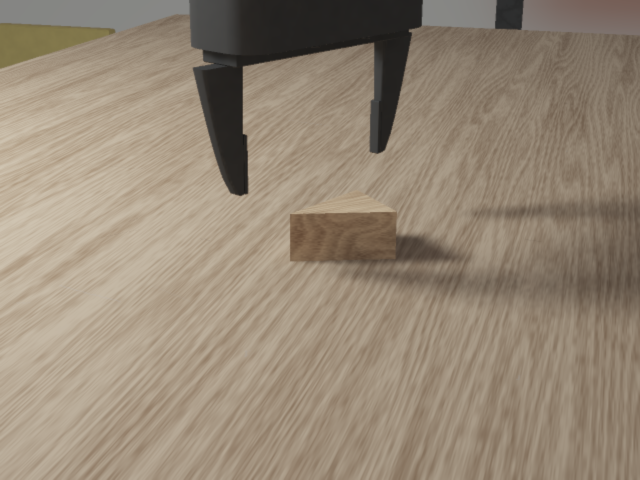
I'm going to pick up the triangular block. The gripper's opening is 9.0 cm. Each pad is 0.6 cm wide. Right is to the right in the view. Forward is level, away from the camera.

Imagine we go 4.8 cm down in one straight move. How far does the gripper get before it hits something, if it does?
About 3.4 cm
